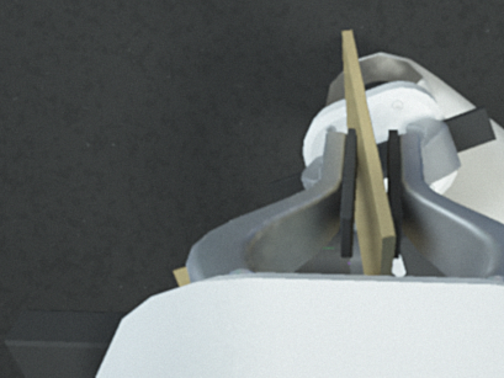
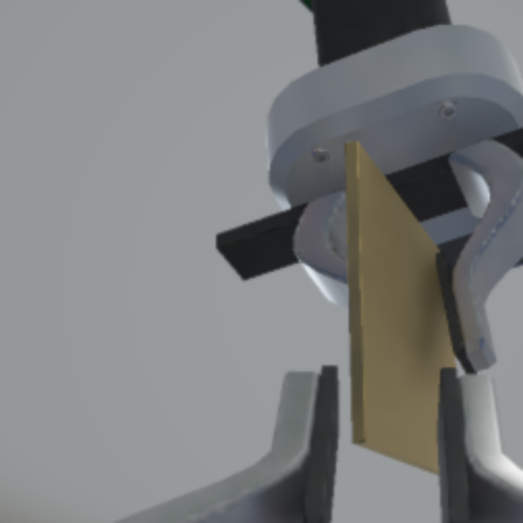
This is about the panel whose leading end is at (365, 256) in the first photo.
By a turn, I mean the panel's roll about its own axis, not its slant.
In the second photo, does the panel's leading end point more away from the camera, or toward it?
Toward

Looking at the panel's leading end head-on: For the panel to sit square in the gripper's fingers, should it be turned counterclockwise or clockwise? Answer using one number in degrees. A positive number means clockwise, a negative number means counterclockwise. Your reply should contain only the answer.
-11

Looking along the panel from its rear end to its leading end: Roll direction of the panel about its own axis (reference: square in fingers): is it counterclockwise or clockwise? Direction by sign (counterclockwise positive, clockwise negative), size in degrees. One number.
11

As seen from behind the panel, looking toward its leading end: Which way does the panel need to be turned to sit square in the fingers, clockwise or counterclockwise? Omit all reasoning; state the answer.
Clockwise
